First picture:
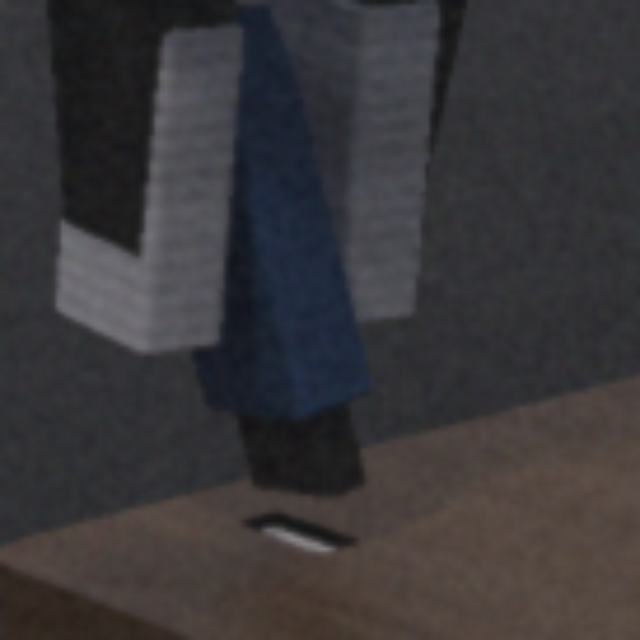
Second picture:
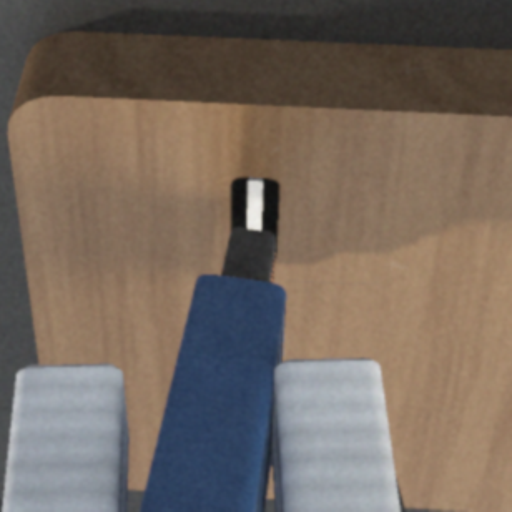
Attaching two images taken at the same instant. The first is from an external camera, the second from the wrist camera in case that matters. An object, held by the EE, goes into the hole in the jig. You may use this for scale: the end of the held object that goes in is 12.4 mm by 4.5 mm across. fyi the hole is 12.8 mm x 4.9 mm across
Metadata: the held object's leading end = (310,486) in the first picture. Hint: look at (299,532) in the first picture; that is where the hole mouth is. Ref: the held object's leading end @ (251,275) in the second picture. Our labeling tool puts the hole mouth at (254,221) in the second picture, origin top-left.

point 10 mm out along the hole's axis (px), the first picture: (292,424)
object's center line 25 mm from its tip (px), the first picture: (243,216)
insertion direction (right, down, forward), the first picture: [0.10, 0.97, 0.22]
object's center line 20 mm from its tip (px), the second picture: (218,453)
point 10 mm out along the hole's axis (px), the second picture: (251,307)
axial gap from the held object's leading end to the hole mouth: 4.8 mm
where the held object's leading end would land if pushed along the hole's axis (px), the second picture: (252,236)
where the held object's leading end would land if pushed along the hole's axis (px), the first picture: (313,537)

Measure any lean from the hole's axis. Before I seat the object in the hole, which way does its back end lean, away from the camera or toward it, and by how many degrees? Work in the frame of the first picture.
Away from the camera, by 2.9 degrees.

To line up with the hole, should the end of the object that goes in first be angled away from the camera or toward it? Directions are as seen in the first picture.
away

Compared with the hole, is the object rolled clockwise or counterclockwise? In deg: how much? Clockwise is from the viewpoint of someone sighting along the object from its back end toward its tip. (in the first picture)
0.0°

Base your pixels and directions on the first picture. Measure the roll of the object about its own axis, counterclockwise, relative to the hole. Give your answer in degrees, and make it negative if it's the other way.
0.0

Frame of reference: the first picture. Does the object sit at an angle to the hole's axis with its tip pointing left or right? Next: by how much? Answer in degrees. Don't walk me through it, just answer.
right, 9.7°

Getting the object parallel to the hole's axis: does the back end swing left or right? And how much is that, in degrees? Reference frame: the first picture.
right, 9.7°

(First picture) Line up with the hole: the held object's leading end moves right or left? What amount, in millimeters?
left, 1.2 mm

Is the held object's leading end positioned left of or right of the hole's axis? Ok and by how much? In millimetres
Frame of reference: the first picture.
right, 1.2 mm

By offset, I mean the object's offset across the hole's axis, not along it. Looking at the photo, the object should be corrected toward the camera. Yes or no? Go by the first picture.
No

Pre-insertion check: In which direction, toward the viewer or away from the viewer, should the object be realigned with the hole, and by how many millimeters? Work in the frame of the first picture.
Away from the viewer, 1.9 mm

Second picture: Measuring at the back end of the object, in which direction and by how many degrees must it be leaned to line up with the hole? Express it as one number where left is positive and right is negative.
-6.2°
